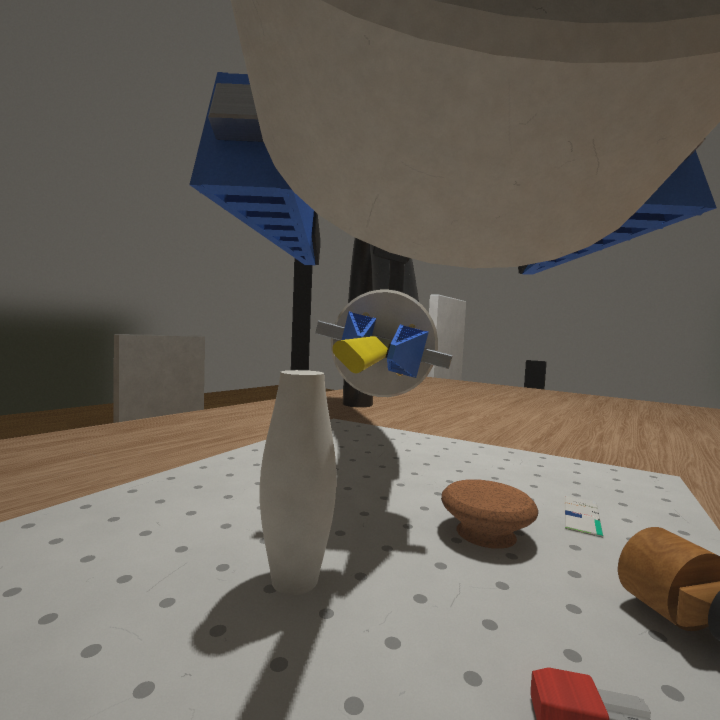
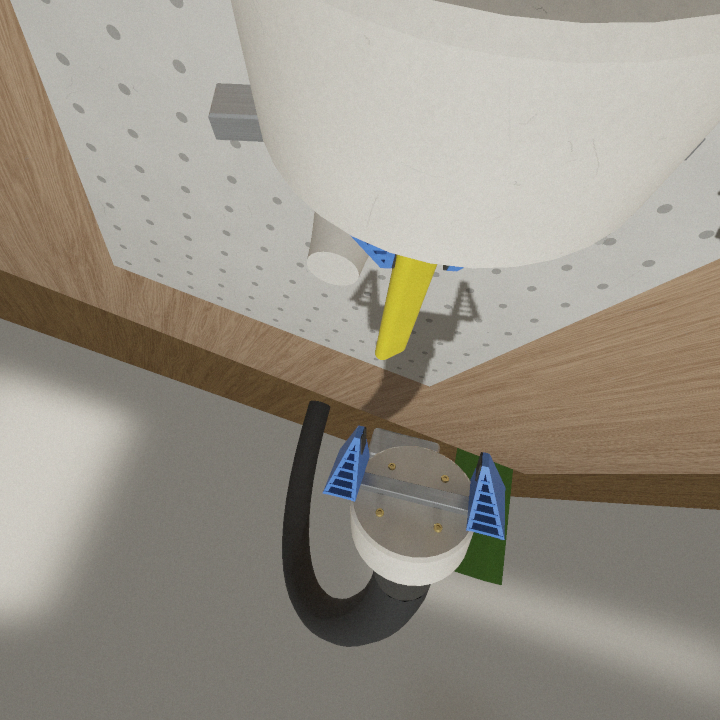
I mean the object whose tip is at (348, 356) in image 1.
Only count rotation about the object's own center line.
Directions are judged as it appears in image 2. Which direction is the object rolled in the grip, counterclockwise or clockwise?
Counterclockwise
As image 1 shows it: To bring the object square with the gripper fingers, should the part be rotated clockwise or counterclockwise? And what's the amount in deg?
Counterclockwise, 30 degrees
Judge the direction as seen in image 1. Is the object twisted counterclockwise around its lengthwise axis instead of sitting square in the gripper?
No
